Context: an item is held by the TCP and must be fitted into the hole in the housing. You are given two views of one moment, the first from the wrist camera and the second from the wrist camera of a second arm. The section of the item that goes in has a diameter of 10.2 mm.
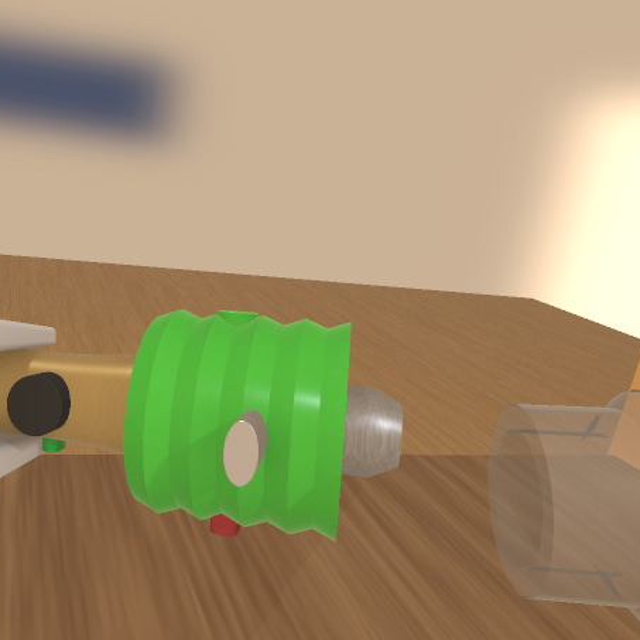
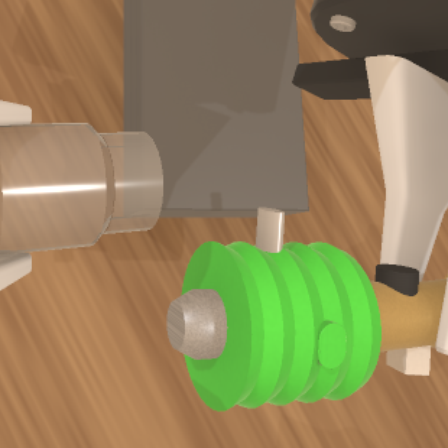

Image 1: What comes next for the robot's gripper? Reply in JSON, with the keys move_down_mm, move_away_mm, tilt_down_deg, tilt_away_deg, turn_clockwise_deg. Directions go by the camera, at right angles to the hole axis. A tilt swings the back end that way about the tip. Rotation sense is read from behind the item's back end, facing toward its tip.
{"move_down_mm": 5.0, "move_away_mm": -21.5, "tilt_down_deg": 4, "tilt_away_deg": -4, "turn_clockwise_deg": 0}
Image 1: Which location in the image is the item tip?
(398, 435)
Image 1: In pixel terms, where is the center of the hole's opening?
(516, 497)
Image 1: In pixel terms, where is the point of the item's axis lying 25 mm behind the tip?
(186, 410)
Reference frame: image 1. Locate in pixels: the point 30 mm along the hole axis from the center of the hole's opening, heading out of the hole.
(143, 473)
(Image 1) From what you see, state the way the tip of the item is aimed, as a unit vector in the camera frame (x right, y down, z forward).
[0.97, 0.07, -0.25]
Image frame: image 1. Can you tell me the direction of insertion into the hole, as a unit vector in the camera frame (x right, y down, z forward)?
[0.99, 0.02, -0.17]
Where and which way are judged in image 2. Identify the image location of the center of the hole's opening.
(143, 180)
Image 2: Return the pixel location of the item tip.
(175, 324)
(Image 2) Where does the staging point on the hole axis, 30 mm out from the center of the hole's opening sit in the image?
(308, 171)
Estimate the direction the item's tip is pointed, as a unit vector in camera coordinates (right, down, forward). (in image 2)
[-0.93, -0.09, -0.36]
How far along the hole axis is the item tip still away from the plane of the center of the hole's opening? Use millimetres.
5.3 mm
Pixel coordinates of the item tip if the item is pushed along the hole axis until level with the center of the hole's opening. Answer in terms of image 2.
(143, 329)
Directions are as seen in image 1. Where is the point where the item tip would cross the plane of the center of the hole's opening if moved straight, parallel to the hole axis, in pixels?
(447, 437)
